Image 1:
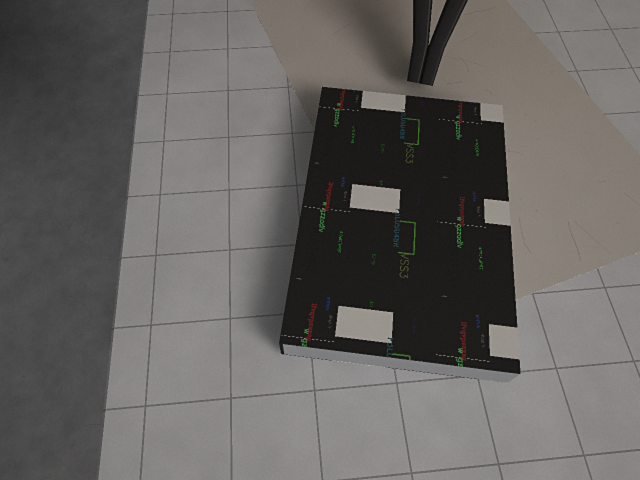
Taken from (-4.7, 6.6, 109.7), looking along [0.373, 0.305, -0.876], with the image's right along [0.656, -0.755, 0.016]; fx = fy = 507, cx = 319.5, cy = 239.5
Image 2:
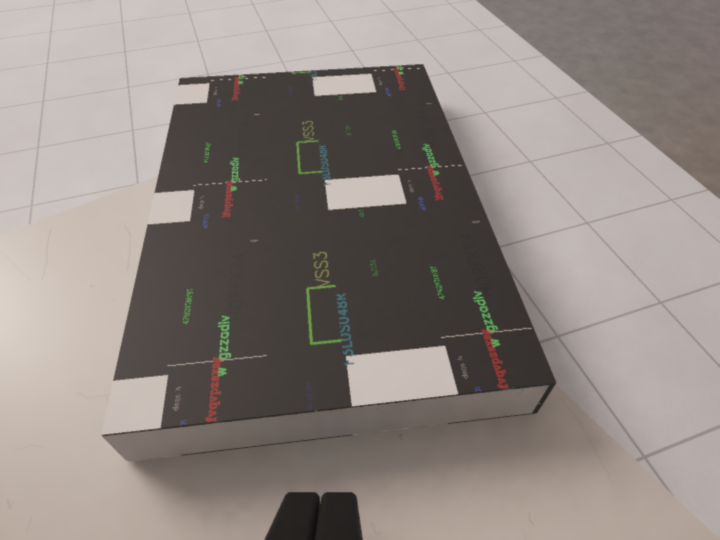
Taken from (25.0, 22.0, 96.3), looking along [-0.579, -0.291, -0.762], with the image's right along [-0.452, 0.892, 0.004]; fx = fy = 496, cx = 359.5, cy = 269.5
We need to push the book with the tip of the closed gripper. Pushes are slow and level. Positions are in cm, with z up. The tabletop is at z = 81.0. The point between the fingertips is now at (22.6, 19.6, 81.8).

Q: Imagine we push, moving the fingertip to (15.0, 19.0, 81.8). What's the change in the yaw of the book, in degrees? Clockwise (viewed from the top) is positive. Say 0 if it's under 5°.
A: -13

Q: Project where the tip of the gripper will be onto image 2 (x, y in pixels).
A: (410, 313)

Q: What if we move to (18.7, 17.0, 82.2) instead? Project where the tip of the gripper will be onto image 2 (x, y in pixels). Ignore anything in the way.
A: (309, 365)

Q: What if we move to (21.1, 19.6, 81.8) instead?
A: (346, 479)
